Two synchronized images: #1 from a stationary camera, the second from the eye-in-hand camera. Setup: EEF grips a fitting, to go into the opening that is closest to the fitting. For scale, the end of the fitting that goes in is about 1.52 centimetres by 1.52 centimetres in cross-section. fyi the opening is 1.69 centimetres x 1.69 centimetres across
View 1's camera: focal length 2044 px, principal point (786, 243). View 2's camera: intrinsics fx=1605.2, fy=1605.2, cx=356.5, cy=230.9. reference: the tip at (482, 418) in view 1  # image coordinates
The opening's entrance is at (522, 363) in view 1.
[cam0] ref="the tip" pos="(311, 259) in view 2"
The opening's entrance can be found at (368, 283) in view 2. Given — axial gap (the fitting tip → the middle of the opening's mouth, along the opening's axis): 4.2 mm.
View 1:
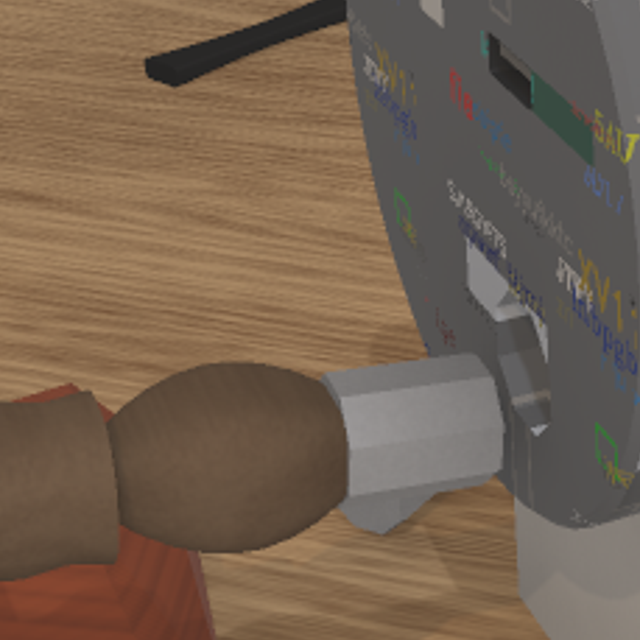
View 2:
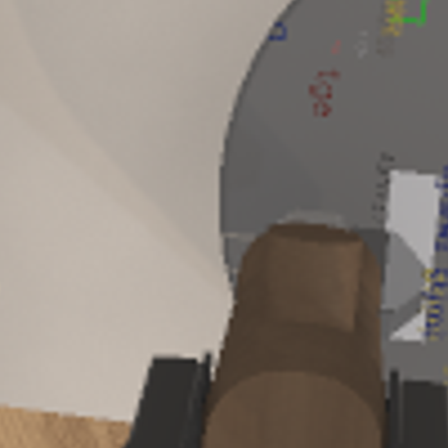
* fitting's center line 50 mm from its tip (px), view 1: (56, 482)
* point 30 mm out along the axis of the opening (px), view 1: (277, 424)
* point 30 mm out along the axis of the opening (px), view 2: (348, 338)
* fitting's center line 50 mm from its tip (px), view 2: (302, 351)
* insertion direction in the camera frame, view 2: [0.10, -0.21, 0.97]
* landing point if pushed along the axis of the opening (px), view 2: (315, 253)
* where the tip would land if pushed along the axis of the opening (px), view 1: (514, 409)
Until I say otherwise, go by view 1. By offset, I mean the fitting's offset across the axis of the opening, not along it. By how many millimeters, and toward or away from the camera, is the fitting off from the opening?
8 mm away from the camera.
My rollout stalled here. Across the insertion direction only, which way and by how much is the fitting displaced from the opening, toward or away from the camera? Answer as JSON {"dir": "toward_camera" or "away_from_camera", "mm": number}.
{"dir": "away_from_camera", "mm": 8}
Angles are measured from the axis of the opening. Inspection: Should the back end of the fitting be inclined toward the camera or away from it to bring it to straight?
The back end should be inclined 2° away from the camera.
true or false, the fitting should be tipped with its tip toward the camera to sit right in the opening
true
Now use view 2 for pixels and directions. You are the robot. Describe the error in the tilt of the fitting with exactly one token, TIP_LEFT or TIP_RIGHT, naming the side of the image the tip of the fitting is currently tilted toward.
TIP_LEFT
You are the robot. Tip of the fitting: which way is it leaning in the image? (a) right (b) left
b
